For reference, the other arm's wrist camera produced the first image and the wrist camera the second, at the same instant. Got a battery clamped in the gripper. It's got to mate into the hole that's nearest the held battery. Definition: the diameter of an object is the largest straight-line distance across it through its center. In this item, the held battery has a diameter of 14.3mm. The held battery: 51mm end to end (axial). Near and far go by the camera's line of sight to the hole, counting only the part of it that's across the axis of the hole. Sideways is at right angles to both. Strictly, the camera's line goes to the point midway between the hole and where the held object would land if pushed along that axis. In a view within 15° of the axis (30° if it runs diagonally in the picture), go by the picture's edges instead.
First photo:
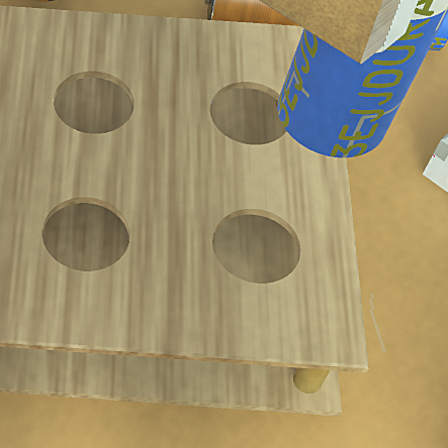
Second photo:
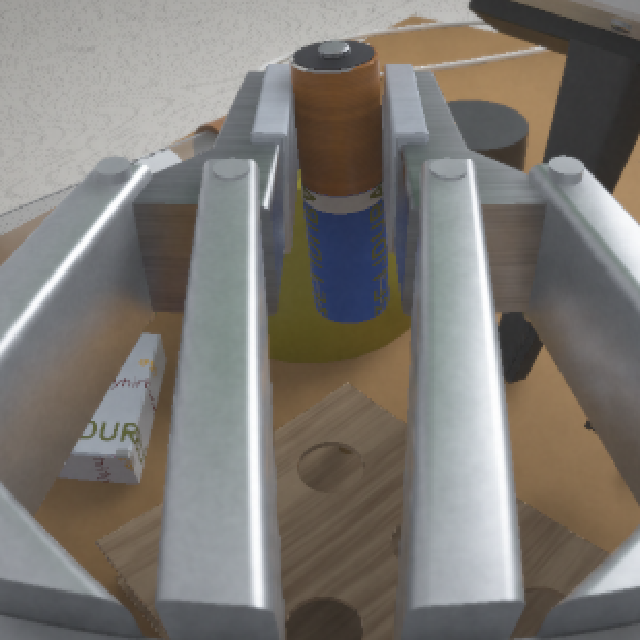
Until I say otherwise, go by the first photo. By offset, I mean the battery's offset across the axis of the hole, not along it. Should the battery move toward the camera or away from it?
away
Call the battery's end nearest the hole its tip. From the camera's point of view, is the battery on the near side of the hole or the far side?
The near side.
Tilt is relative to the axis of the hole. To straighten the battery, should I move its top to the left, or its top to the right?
Top to the left
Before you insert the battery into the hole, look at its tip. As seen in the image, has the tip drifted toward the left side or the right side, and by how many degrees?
The left side, 2 degrees
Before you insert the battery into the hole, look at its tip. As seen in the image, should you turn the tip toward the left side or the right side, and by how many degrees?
The right side, 2 degrees
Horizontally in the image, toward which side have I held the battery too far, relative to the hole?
The right.
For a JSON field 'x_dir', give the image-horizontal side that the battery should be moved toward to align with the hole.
left
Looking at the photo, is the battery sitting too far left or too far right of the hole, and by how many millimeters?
Too far right, 3.7 mm
